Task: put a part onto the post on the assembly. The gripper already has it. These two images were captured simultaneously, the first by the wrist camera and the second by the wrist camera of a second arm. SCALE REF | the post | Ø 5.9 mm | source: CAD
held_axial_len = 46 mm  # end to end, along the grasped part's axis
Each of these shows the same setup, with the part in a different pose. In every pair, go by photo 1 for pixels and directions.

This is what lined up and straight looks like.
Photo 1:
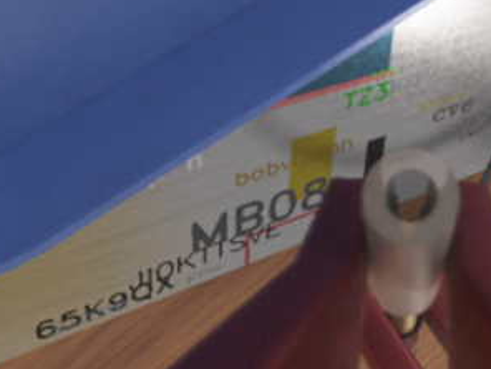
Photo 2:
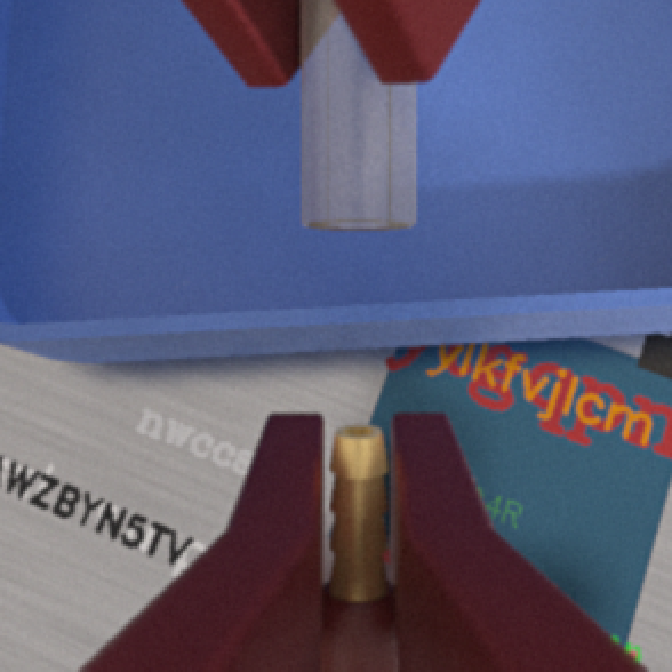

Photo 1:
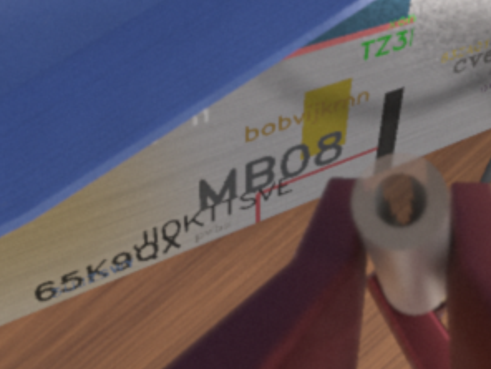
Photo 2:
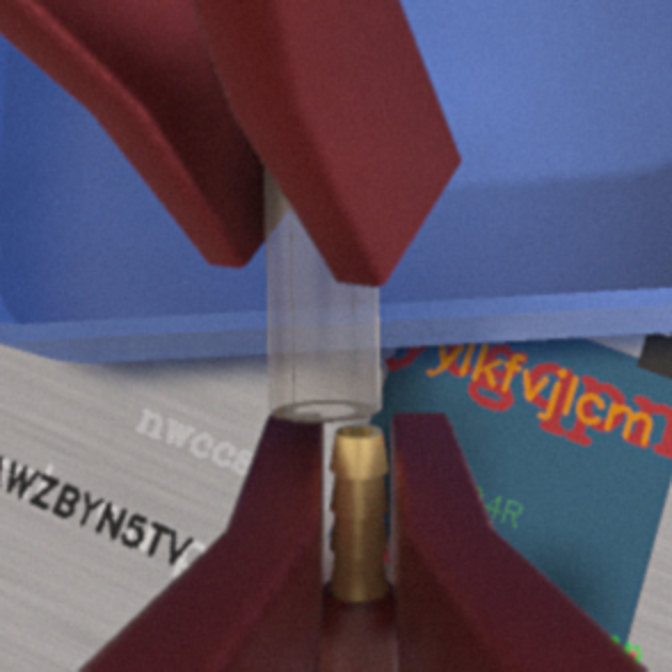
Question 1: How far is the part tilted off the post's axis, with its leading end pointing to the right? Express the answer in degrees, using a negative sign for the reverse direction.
4
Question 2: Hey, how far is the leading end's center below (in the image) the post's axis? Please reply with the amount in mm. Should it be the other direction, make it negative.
0.6
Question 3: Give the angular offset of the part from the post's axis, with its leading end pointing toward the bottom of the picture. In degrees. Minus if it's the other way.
3
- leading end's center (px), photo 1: (415, 278)
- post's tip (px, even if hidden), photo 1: (437, 276)
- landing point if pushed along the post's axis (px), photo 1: (415, 279)

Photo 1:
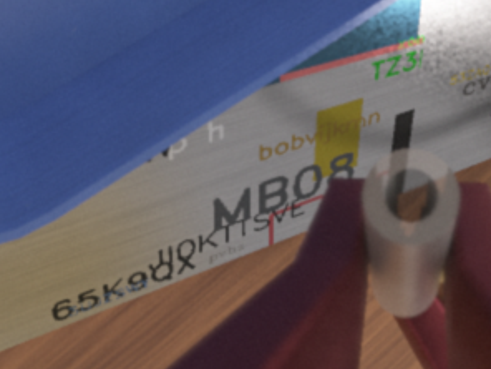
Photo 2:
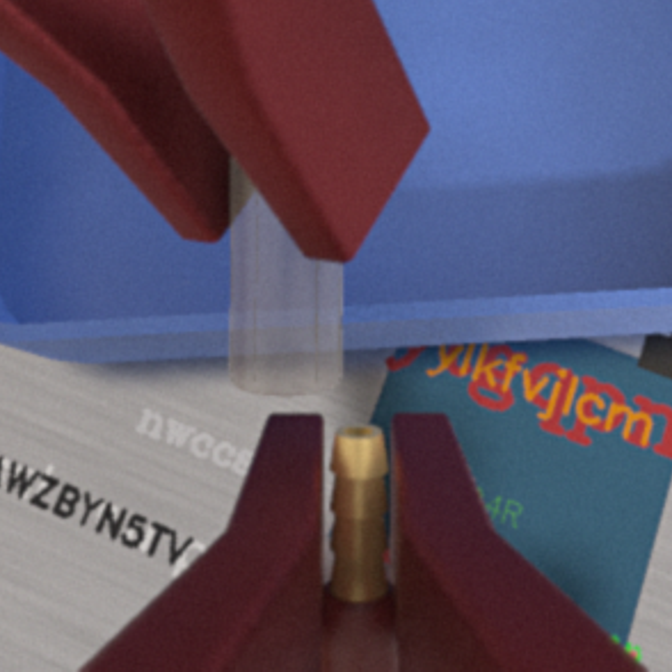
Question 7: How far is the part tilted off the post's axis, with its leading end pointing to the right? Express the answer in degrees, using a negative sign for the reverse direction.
-1
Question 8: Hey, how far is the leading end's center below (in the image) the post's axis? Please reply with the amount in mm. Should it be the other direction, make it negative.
2.7
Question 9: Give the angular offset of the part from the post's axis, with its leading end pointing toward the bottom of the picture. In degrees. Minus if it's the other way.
0
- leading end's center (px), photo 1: (405, 280)
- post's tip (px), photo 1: (446, 269)
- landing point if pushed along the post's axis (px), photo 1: (405, 286)

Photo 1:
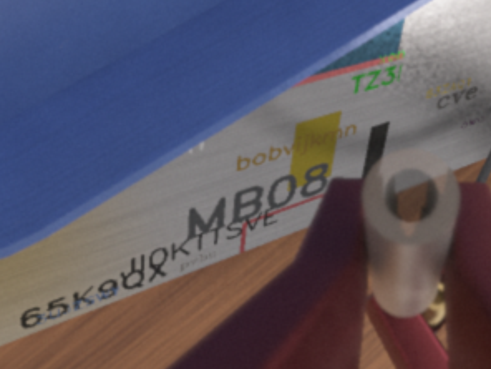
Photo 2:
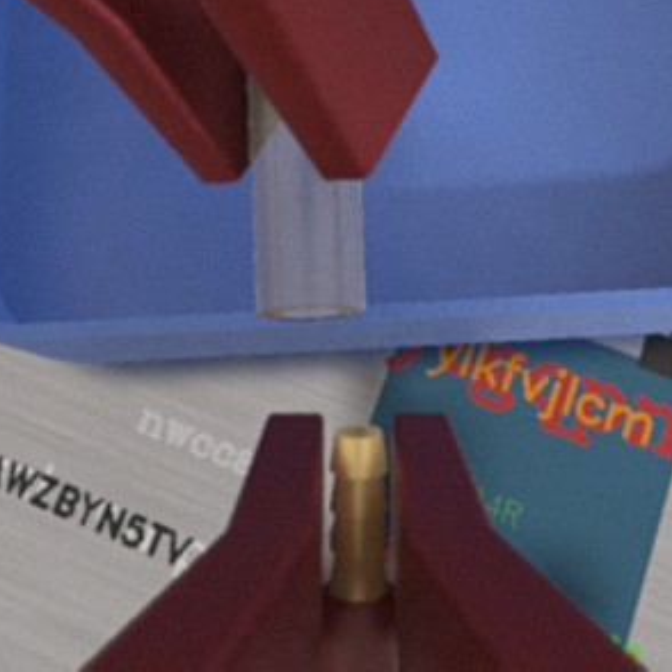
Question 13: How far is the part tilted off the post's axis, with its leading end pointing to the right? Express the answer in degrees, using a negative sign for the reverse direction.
3
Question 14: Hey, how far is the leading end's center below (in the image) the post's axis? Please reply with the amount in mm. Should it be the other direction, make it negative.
-0.5
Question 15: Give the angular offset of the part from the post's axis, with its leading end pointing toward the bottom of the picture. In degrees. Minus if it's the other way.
1
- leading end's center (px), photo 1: (405, 280)
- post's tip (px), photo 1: (436, 296)
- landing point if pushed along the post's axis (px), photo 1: (400, 293)
